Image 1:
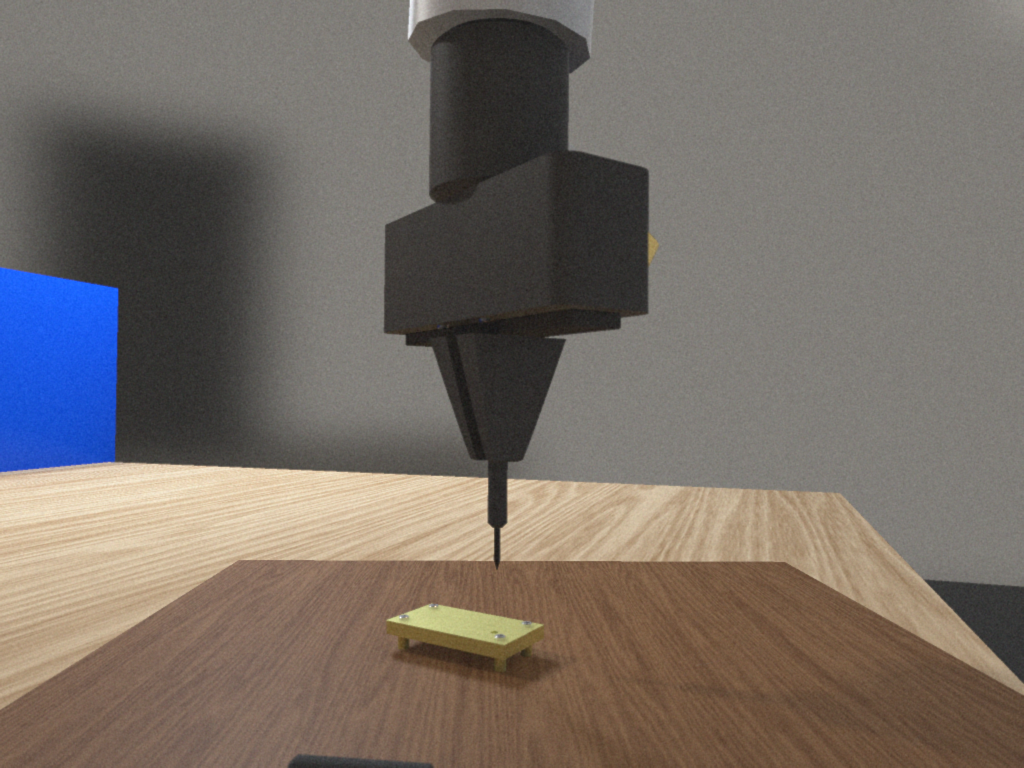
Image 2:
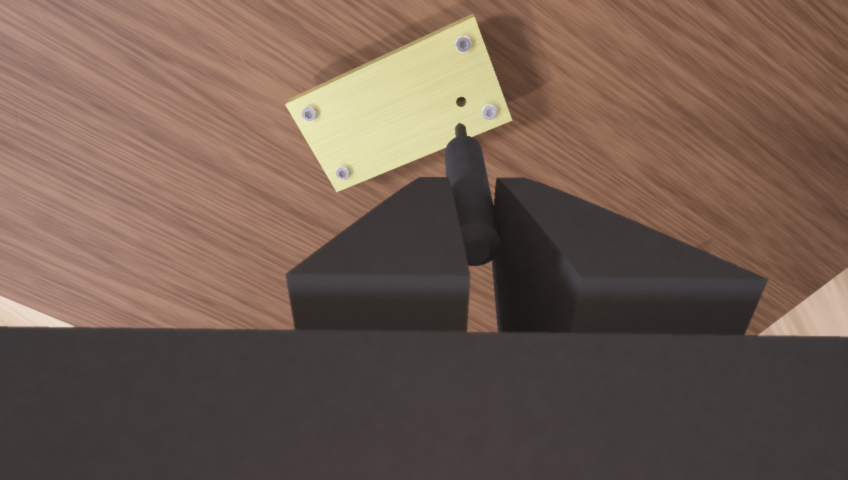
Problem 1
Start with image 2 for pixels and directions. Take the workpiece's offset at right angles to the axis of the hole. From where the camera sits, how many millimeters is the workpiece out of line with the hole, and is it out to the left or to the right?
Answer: 1.3 mm, to the left
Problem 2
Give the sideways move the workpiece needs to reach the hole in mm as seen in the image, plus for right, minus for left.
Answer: +1.3 mm
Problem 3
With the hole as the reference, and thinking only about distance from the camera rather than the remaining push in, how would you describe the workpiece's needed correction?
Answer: Further from the camera
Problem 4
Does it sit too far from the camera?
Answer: No.
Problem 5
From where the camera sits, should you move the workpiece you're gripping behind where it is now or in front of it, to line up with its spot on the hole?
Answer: Behind
